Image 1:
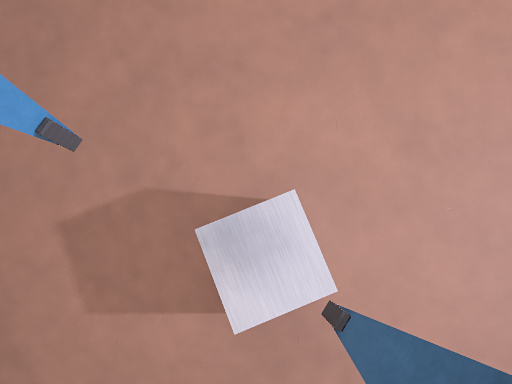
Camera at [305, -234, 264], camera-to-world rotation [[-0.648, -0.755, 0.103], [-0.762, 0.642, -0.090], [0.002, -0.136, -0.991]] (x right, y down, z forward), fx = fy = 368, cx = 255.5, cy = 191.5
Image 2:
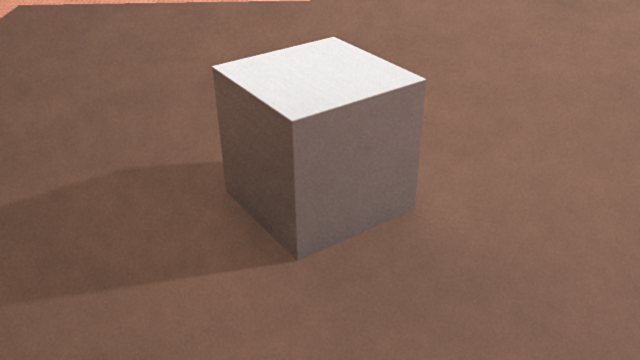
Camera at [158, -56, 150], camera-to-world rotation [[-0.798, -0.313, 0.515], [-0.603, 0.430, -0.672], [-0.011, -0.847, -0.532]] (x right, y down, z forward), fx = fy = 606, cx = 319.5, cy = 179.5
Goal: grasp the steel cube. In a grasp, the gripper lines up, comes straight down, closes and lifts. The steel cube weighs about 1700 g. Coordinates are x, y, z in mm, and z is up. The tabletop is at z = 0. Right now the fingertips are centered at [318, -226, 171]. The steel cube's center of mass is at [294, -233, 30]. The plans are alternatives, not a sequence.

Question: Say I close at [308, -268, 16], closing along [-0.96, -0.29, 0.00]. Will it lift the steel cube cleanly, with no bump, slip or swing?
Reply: No.

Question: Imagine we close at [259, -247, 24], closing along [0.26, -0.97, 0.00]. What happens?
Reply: It slips out as the fingers close.

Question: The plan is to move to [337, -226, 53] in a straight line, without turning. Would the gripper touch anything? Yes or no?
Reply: Yes

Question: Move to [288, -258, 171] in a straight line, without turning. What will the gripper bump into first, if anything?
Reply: Nothing
